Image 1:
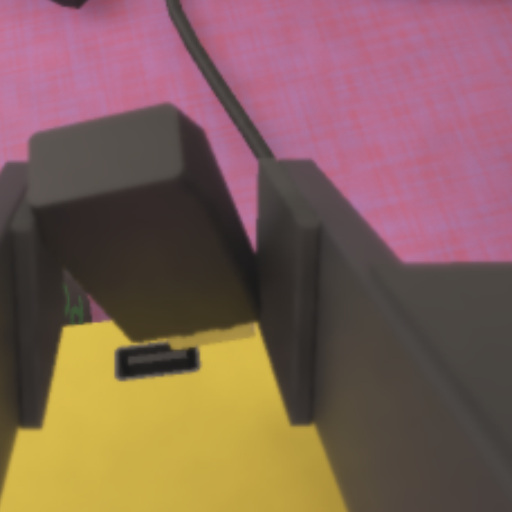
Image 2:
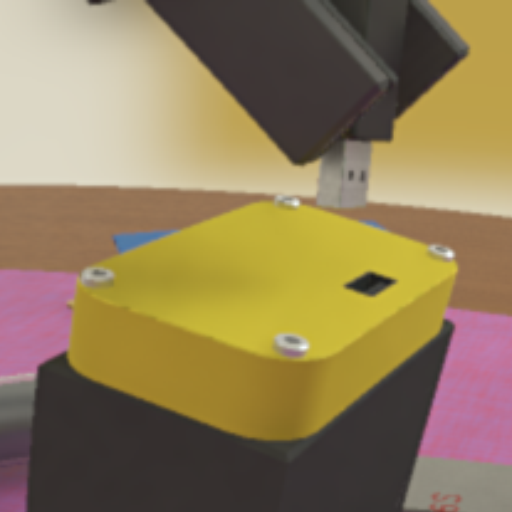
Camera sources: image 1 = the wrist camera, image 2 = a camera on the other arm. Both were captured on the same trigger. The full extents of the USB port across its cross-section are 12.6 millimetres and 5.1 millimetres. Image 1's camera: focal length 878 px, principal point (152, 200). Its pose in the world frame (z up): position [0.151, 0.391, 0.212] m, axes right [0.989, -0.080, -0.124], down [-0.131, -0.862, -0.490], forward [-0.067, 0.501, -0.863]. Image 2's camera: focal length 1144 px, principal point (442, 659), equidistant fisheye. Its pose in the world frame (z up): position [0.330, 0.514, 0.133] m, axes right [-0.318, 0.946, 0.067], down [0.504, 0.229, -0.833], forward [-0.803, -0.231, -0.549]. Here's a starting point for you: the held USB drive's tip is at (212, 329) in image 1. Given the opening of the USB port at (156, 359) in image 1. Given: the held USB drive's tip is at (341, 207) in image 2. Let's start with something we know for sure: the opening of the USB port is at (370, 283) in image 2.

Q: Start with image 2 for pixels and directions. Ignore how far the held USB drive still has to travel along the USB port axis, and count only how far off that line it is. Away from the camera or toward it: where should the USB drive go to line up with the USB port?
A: Away from it
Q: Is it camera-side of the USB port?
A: Yes.
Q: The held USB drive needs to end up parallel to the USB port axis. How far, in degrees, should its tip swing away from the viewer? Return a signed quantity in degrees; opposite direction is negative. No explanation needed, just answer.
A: 12.2
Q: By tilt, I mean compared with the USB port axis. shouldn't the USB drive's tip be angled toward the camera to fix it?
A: no
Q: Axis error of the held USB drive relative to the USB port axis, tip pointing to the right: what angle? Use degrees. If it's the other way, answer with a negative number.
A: 8.4
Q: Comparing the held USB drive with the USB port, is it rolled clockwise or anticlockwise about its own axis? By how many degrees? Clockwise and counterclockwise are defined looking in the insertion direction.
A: clockwise, 1.3°
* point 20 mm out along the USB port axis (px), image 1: (138, 286)
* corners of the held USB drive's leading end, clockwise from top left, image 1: (170, 321), (252, 307), (256, 337), (173, 351)
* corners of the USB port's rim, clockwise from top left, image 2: (344, 287), (371, 272), (395, 280), (370, 296)
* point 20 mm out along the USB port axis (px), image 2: (397, 181)
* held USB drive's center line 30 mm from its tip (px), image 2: (358, 37)
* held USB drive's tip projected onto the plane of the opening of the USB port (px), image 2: (322, 286)
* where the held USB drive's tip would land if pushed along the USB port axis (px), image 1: (221, 382)
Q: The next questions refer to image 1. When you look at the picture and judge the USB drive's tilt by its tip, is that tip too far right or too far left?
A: The tip is too far right.
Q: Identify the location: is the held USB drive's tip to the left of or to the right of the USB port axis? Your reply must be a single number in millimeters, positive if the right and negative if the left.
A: 9.2
